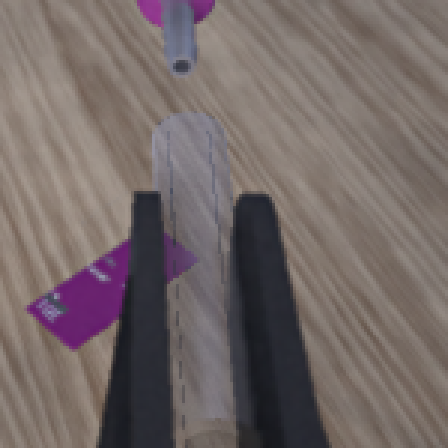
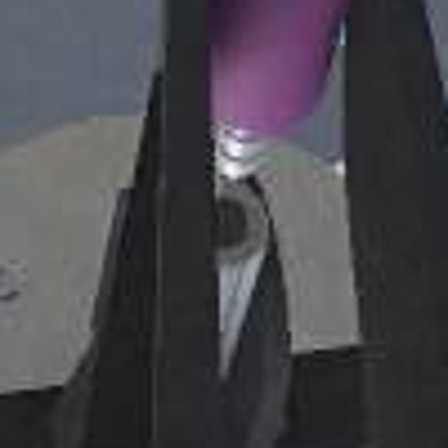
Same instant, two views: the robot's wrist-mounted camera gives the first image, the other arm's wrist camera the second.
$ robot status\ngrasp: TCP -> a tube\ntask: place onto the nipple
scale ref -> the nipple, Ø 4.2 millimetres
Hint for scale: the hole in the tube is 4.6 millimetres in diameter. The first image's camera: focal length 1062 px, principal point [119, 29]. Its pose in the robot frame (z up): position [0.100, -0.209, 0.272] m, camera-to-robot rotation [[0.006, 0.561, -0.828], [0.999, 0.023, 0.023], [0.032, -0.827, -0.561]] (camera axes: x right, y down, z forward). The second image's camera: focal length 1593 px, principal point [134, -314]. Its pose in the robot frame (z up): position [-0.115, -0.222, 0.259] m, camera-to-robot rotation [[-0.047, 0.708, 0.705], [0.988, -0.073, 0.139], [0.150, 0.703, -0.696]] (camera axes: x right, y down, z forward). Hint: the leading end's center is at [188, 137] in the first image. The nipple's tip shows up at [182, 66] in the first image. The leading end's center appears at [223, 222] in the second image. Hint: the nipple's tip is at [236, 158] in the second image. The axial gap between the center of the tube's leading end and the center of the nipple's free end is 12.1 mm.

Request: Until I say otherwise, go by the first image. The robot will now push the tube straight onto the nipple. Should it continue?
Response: Yes. It's lined up and straight, so push it straight on.
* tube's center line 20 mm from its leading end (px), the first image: [200, 287]
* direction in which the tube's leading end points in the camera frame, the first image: [0.00, -0.62, 0.78]
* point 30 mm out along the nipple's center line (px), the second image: [204, 306]
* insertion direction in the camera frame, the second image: [0.05, -0.68, -0.74]
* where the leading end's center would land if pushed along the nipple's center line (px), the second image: [237, 156]
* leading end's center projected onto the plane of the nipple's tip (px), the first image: [182, 67]
